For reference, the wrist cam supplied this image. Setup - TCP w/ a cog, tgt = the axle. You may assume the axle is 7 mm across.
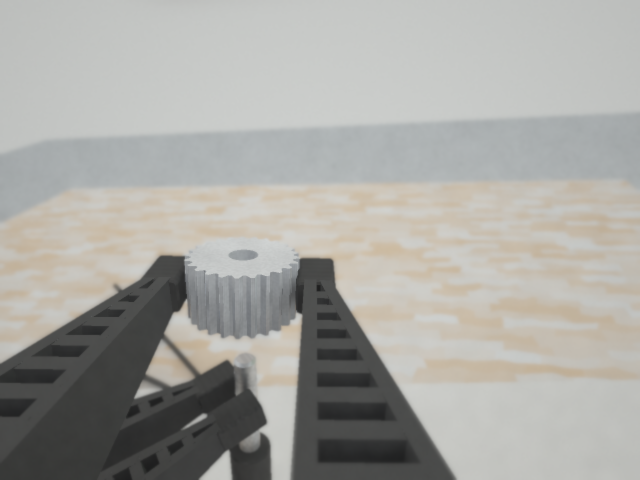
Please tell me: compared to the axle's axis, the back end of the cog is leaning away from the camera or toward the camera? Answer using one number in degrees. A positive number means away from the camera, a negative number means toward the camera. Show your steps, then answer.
Leading end at (244, 309)
10 mm back along its center line: (243, 274)
If it were straight, that would be at (242, 275)
The difference has a component of 1.0 px away from the camera
At about 1.82 px/mm, that's 1.0 / 1.82 = 0.5 mm
Its back end leans asin(0.5 / 10) = 3° that way, so its leading end points toward the camera
Answer: +3

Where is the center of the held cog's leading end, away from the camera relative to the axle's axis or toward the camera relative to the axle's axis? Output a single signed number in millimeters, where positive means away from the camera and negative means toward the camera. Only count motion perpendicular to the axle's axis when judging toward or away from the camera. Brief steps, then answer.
Leading end at (244, 309), axle at (244, 357)
Gap along the axis ≈ 23.8 mm
Pushed straight on, it lands at (248, 381)
Its miss has a component of 23.7 px toward the camera
Scale that way ≈ 2.24 px/mm
Offset = 23.7 / 2.24 = 10.6 mm
Answer: -10.6
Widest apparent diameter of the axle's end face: 17 px
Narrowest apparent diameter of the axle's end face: 11 px
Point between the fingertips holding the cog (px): (246, 270)
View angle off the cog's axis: 61 deg
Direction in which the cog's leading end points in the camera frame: [-0.05, 0.94, 0.34]
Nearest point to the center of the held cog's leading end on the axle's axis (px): (240, 290)
